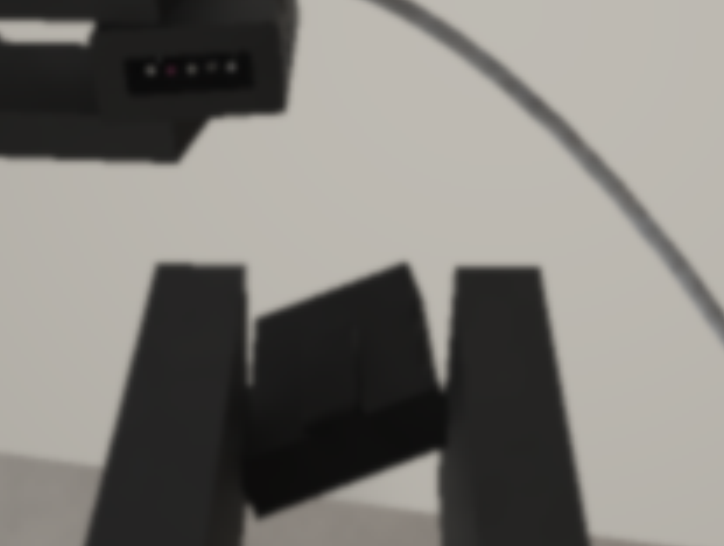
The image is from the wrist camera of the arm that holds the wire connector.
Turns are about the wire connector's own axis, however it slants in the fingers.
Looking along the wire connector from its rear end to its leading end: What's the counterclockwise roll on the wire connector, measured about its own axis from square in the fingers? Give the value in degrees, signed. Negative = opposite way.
22
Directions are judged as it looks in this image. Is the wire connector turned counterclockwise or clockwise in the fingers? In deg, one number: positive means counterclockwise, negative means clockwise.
22
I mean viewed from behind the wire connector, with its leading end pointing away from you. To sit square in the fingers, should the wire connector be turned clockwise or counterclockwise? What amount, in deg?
clockwise, 22°
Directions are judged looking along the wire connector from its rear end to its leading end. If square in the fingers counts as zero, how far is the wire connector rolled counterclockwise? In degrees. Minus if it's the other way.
22
